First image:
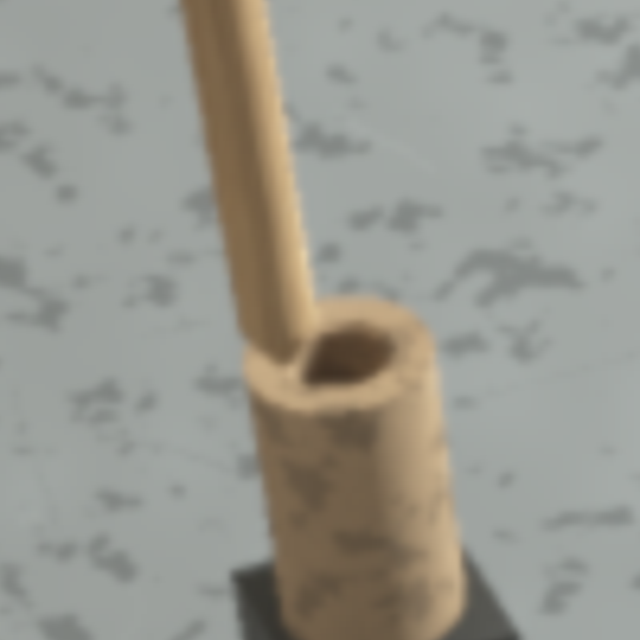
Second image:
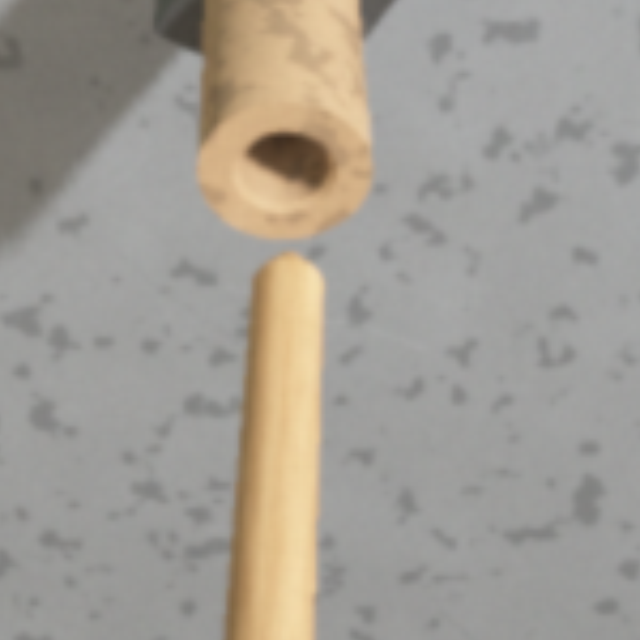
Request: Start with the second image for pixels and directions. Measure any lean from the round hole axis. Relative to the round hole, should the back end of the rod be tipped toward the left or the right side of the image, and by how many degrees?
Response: Toward the right side, 3 degrees
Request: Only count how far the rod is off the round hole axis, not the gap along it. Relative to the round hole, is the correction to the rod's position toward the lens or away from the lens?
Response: Toward the lens
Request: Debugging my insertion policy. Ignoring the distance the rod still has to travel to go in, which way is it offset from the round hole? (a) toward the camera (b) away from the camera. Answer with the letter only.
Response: b
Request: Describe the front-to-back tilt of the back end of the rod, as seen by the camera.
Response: Leaning toward the camera
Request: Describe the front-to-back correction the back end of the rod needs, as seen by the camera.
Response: Leaning away from the camera
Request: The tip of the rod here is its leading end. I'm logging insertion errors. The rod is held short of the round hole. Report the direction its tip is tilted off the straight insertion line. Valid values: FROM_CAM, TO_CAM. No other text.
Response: FROM_CAM
